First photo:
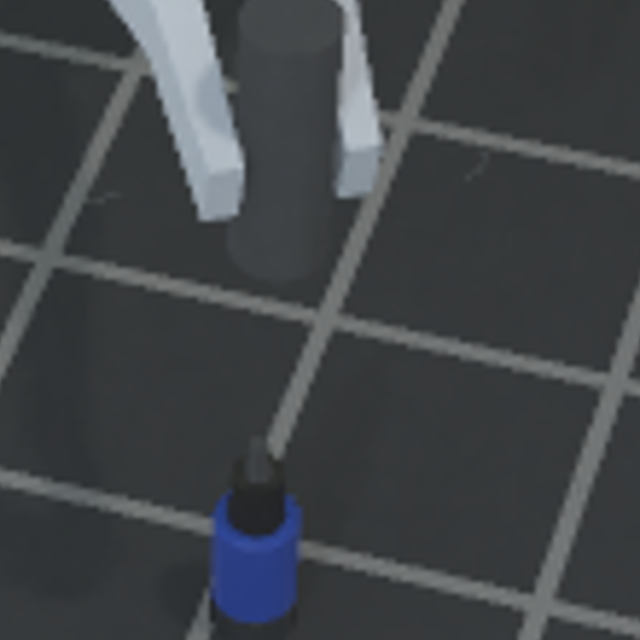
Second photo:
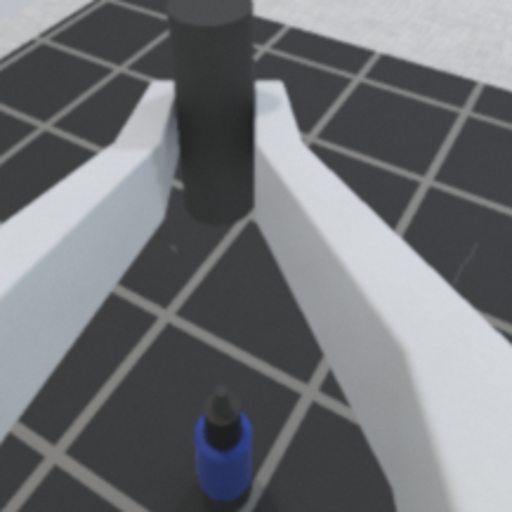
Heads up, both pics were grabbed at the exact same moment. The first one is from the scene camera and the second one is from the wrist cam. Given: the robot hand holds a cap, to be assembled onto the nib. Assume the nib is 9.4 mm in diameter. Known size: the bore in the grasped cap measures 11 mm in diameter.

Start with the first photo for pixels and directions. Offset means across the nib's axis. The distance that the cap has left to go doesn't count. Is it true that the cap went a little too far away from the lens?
No
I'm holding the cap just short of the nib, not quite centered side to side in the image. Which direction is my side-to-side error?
Rightward.
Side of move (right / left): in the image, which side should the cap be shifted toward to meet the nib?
Left
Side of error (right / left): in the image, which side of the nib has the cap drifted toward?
Right
